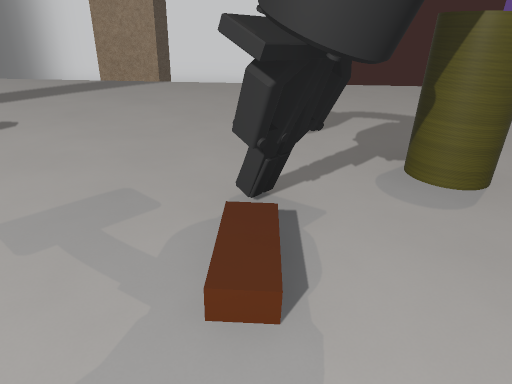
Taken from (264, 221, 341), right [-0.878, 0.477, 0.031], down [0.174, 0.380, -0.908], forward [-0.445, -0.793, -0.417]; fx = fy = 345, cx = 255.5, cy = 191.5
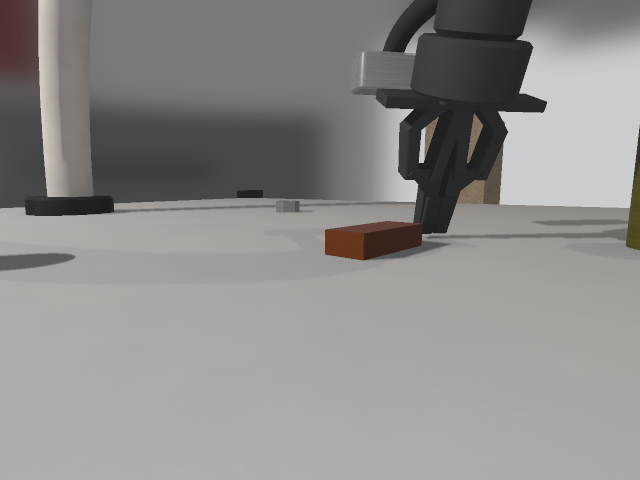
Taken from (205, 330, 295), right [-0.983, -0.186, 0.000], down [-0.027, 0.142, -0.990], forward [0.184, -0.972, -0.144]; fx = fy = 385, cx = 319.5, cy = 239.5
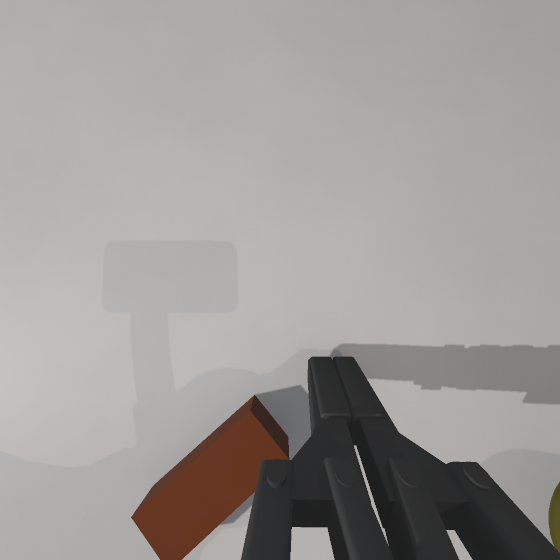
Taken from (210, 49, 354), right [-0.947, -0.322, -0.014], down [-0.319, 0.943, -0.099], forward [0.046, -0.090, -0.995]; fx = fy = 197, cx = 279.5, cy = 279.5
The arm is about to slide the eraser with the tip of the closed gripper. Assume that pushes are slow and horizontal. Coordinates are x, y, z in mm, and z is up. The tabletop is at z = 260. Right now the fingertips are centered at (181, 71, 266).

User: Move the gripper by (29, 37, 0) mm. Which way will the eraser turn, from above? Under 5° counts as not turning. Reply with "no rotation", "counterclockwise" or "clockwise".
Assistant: counterclockwise

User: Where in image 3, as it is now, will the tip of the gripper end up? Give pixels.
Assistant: (238, 431)

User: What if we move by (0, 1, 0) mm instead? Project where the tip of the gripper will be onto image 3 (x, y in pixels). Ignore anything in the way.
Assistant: (330, 371)

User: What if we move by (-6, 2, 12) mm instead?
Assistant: (351, 391)

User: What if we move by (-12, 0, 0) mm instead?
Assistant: (358, 379)
